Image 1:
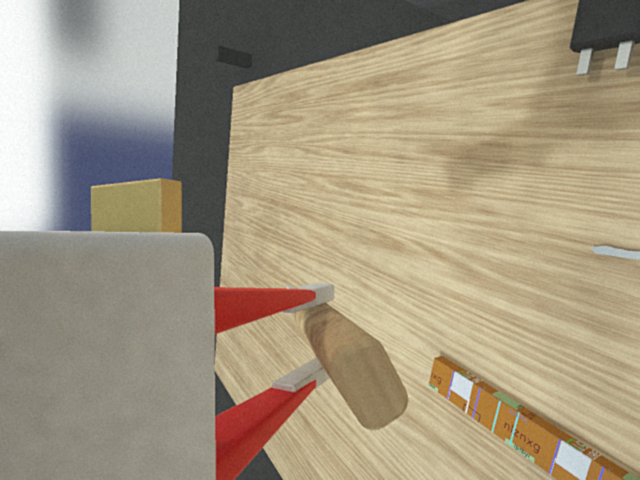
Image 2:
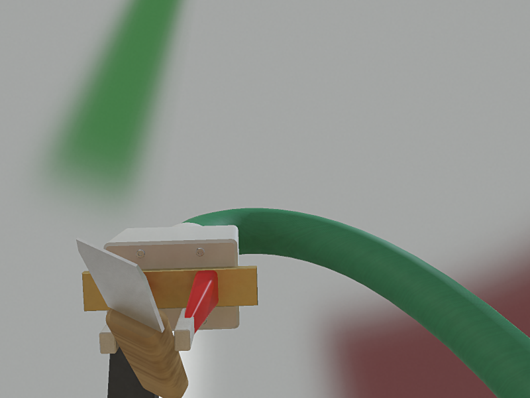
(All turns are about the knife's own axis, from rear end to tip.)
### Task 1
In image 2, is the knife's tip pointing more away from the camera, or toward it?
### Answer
Toward
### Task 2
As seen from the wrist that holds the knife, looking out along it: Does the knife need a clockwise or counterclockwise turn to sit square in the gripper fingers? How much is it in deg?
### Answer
28° clockwise
